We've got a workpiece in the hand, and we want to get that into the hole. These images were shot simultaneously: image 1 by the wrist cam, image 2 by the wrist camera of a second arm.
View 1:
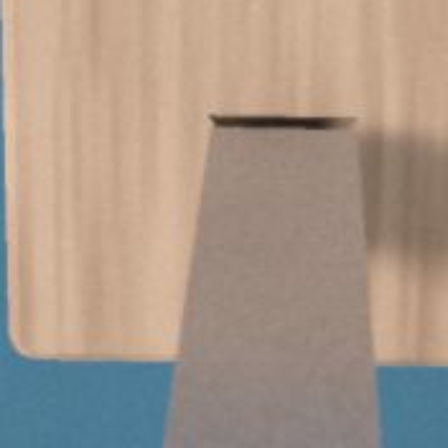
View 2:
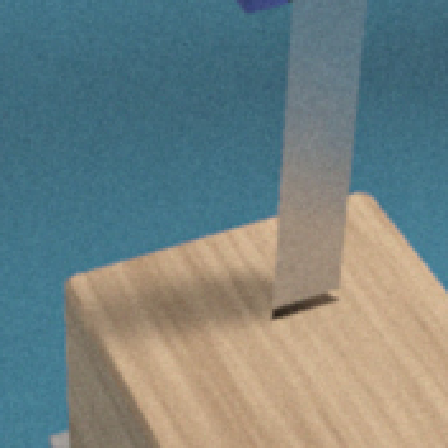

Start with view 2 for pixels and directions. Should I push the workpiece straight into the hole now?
Yes. It's lined up and straight, so guide it straight in.
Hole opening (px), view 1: (282, 157)
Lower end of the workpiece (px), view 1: (282, 168)
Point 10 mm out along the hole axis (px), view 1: (282, 197)
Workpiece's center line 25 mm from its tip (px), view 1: (278, 282)
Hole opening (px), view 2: (296, 295)
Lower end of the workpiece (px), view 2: (296, 284)
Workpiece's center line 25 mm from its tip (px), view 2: (305, 168)
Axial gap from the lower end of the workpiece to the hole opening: 3 mm
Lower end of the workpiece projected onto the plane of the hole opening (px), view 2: (295, 295)
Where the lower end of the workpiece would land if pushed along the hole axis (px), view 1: (282, 159)

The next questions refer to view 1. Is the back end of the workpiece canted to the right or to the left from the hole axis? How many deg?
1° left
